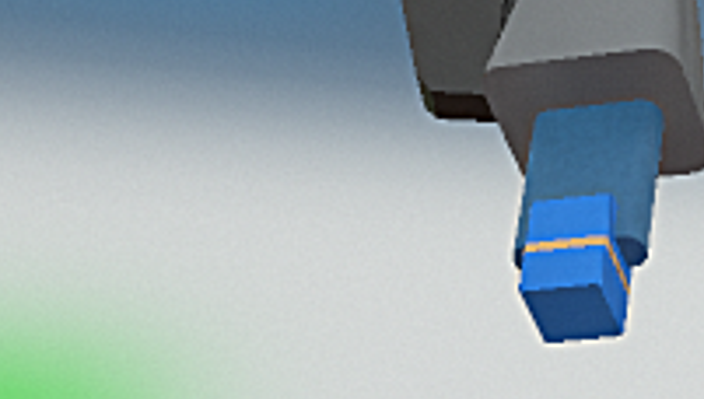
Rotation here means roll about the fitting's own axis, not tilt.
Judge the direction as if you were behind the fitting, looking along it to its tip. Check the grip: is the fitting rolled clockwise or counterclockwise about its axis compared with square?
clockwise
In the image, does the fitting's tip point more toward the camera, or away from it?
toward
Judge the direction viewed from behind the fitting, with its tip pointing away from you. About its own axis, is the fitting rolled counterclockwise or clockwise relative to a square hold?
clockwise
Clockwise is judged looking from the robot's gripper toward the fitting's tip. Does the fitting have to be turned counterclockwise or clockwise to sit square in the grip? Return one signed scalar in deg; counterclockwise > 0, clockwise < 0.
14
